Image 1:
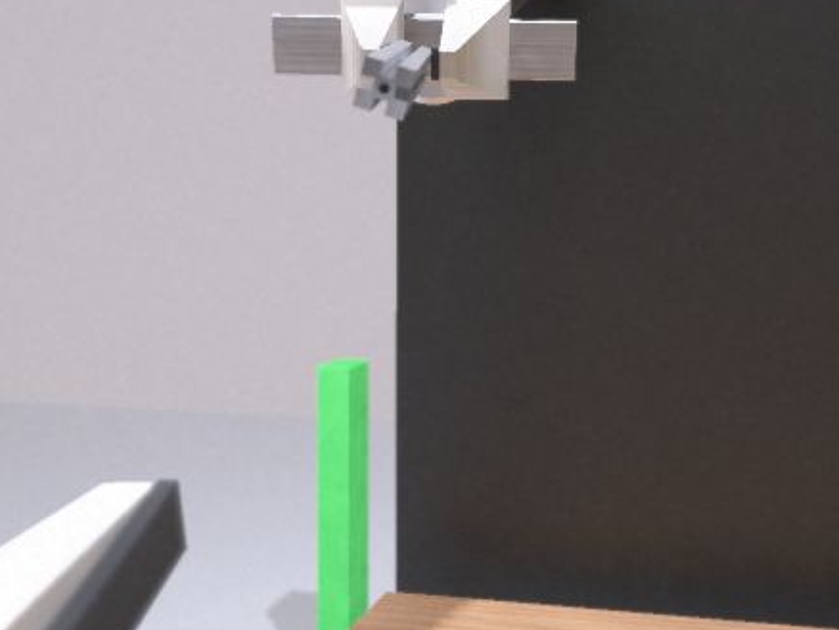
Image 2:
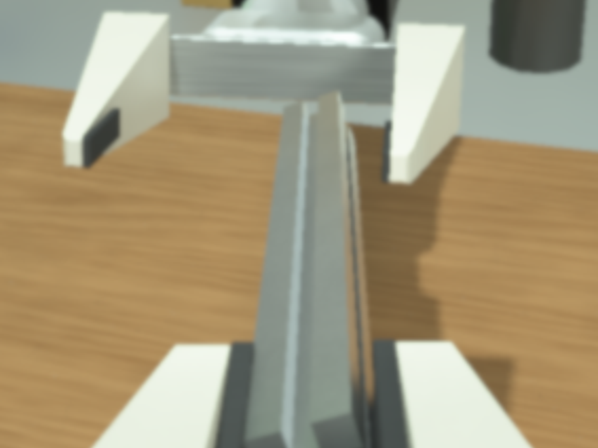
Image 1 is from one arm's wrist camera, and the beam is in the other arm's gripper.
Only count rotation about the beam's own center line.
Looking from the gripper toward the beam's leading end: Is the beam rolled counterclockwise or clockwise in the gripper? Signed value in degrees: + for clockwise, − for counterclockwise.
-16
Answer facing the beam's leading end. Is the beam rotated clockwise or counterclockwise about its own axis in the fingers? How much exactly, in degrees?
clockwise, 16°
